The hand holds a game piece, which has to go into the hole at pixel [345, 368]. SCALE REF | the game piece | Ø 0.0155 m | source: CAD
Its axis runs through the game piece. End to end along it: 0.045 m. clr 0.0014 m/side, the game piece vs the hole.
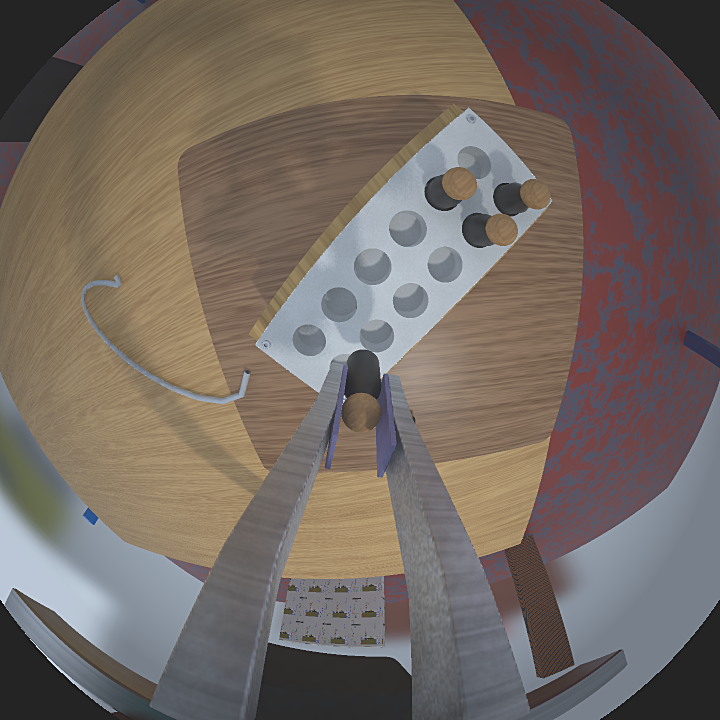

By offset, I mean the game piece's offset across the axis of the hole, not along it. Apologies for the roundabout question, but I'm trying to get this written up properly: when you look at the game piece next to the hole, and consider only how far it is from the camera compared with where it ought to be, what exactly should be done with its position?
Move it farther from the camera
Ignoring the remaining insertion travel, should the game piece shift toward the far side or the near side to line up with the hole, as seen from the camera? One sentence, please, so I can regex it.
It should shift toward the far side.
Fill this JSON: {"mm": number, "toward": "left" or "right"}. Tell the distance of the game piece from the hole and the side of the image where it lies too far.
{"mm": 8, "toward": "right"}
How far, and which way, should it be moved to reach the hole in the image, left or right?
8 mm left
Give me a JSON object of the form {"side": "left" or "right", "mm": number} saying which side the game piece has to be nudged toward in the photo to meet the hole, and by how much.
{"side": "left", "mm": 8}
